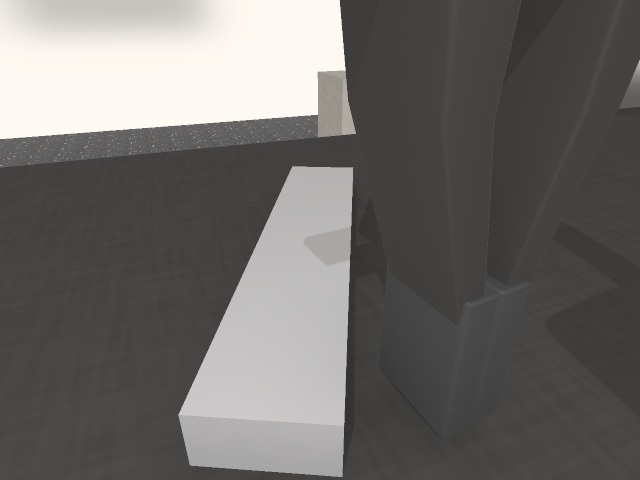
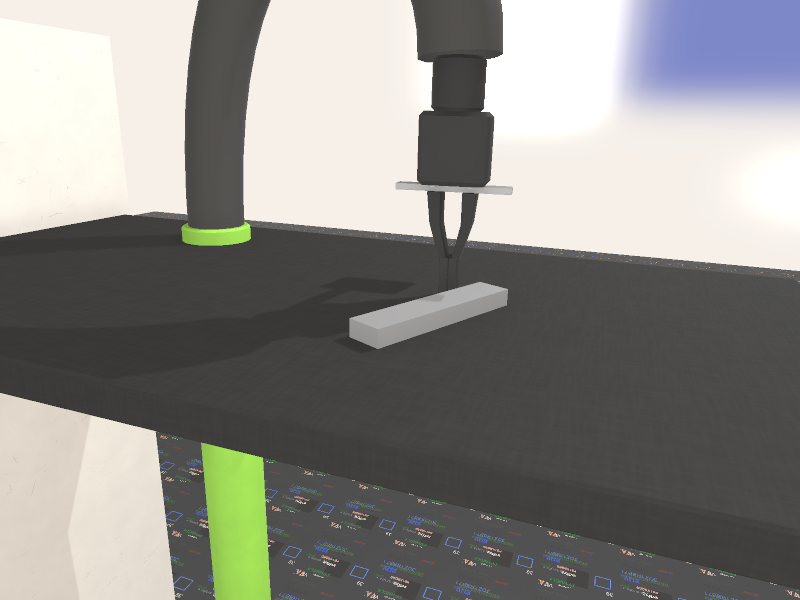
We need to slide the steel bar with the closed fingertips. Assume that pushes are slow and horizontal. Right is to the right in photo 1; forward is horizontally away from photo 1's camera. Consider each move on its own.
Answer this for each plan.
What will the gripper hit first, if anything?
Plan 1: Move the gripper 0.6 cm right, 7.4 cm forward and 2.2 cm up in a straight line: Nothing
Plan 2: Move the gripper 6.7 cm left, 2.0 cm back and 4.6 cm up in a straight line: The steel bar
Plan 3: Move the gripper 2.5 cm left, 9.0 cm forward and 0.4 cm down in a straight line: The steel bar
